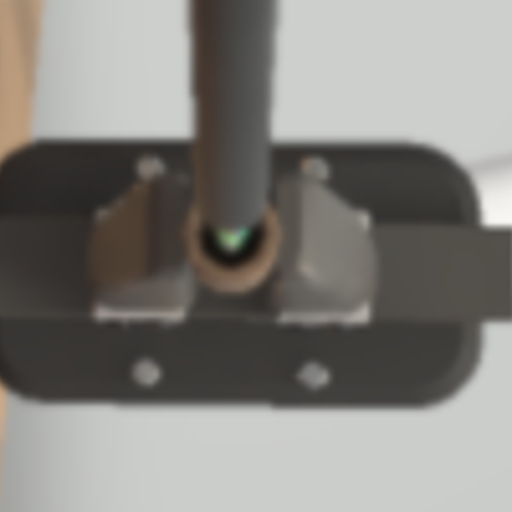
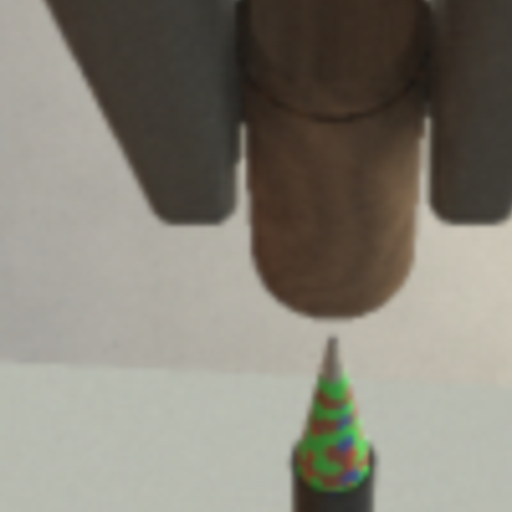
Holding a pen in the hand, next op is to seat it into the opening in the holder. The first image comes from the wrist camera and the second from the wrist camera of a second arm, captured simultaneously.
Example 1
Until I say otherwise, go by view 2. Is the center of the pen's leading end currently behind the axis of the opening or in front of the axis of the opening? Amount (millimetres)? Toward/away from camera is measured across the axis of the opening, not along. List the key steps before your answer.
Leading end at (332, 340), opening at (333, 248)
Gap along the axis ≈ 25.9 mm
Pushed straight in, it lands at (332, 211)
Its miss has a component of 37.2 px away from the viewer
Scale that way ≈ 10.85 px/mm
Offset = 37.2 / 10.85 = 3.4 mm
Answer: behind, 3.4 mm

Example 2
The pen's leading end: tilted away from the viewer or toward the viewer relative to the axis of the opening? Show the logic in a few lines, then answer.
Leading end at (332, 340)
20 mm back along its center line: (333, 458)
If it were straight, that would be at (333, 420)
The difference has a component of 39.3 px toward the viewer
At about 9.22 px/mm, that's 39.3 / 9.22 = 4.3 mm
Its rear end leans asin(4.3 / 20) = 12° that way, so its leading end points away from the viewer
Answer: away

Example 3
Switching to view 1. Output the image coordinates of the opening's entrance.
(230, 233)

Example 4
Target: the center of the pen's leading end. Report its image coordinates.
(230, 245)

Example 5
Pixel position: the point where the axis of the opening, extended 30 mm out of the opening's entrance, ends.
(230, 216)

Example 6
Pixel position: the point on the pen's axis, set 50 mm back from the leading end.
(231, 114)

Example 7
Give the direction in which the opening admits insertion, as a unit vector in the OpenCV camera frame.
[0.02, 0.20, 0.98]

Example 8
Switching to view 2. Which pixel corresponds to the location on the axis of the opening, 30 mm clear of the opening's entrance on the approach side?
(333, 390)

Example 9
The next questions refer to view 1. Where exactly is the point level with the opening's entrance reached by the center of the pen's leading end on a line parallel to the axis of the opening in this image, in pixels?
(230, 258)
